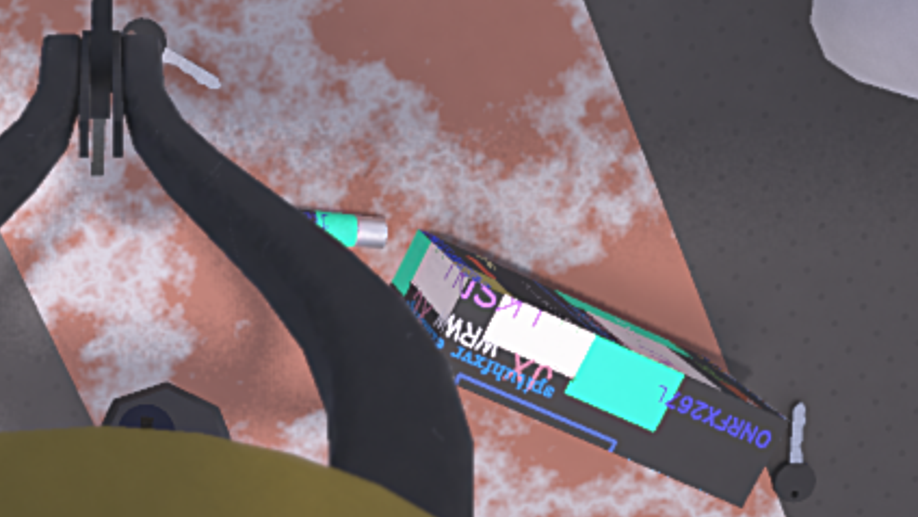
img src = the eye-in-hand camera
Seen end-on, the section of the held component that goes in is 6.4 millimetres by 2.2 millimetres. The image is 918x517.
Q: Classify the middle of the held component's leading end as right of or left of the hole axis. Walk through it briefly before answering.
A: Tip at [97, 167], hole at [146, 433]
Gap along the axis ≈ 64.2 mm
Pushed straight in, it lands at [97, 308]
Its miss has a component of 54.6 px left
Scale that way ≈ 4.54 px/mm
Offset = 54.6 / 4.54 = 12.0 mm
Final answer: left

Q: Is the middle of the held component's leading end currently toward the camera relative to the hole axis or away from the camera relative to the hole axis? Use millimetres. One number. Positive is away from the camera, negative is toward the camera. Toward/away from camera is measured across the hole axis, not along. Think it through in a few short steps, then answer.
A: Tip at [97, 167], hole at [146, 433]
Gap along the axis ≈ 64.2 mm
Pushed straight in, it lands at [97, 308]
Its miss has a component of 122.2 px away from the camera
Scale that way ≈ 4.47 px/mm
Offset = 122.2 / 4.47 = 27.3 mm
Final answer: 27.3

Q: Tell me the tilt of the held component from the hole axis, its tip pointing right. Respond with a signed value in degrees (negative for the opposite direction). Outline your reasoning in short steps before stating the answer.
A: Tip at [97, 167]
50 mm back along its center line: [102, 18]
If it were straight, that would be at [97, 2]
The difference has a component of 5.9 px right
At about 6.65 px/mm, that's 5.9 / 6.65 = 0.9 mm
Its tail end leans asin(0.9 / 50) = 1° that way, so its tip points left
Final answer: -1

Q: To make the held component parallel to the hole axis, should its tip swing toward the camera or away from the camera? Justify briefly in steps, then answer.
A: Tip at [97, 167]
50 mm back along its center line: [102, 18]
If it were straight, that would be at [97, 2]
The difference has a component of 15.0 px toward the camera
At about 5.31 px/mm, that's 15.0 / 5.31 = 2.8 mm
Its tail end leans asin(2.8 / 50) = 3° that way, so its tip points away from the camera
Final answer: toward

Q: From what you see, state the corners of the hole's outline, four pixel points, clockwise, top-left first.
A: [140, 416], [153, 417], [152, 450], [139, 449]

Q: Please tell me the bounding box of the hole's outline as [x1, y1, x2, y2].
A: [139, 416, 153, 450]

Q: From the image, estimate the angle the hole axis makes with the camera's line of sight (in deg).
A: 18 degrees
